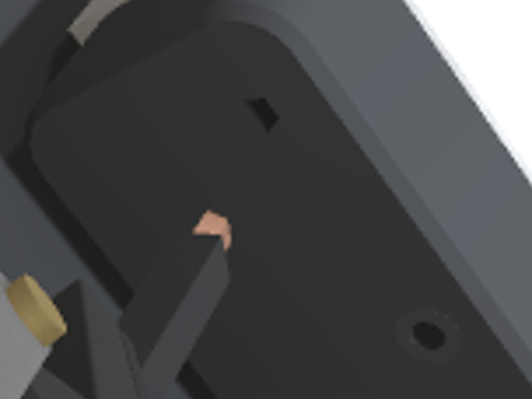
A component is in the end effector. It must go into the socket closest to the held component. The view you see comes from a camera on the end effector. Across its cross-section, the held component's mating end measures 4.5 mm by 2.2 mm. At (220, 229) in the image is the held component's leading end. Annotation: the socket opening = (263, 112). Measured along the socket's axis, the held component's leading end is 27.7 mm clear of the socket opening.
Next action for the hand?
Twist the component 28.9° counterclockwise, as seen from its tail end. Move the component 0.0027 m left and 0.0055 m away from the camera. Then guide it straight in.
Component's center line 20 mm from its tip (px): (147, 347)
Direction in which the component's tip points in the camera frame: [0.47, -0.60, 0.64]
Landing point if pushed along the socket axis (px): (304, 91)
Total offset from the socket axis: 0.0062 m
